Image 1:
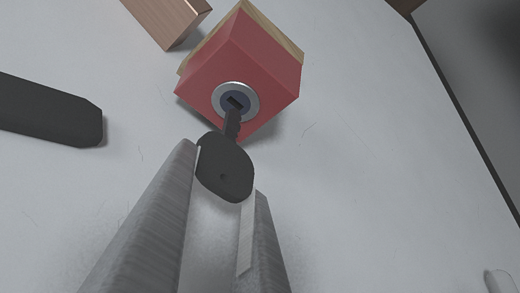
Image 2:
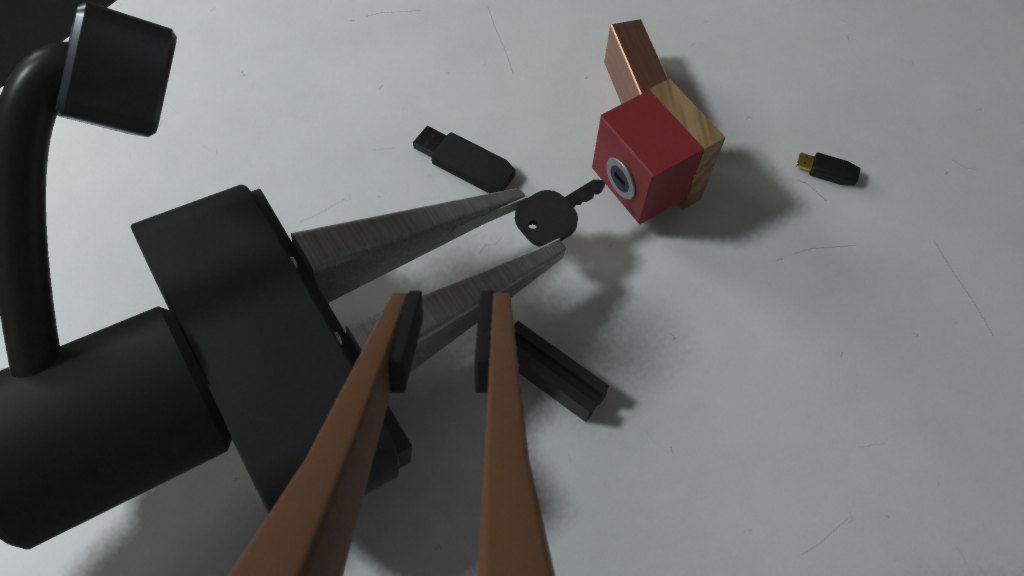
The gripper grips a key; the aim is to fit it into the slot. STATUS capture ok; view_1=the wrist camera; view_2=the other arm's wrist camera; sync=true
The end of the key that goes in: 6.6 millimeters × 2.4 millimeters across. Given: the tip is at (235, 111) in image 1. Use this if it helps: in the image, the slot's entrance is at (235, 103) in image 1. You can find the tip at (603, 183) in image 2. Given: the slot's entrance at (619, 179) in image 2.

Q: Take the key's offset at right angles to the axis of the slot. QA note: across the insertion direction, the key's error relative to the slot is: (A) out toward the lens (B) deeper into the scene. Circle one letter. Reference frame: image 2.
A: A

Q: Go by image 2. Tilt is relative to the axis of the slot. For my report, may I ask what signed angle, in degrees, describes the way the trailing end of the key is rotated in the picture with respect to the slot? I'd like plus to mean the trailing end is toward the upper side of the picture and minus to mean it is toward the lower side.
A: -3°

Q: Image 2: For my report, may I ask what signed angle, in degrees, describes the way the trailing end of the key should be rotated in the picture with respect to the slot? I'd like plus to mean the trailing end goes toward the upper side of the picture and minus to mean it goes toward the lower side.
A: +3°

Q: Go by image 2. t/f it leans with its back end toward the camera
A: true

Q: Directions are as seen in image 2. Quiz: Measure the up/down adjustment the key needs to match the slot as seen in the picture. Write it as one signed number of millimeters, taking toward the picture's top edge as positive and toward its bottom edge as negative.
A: -1.7 mm

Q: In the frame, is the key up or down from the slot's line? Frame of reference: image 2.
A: It's up from the line in the frame.
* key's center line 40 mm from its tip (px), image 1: (220, 189)
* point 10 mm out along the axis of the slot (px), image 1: (230, 118)
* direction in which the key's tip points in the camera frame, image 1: [0.08, -0.67, 0.73]
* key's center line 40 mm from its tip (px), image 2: (526, 230)
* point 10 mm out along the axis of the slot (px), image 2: (600, 189)
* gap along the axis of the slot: 8.4 mm
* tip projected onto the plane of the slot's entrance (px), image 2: (619, 174)
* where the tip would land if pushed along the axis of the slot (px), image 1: (238, 98)
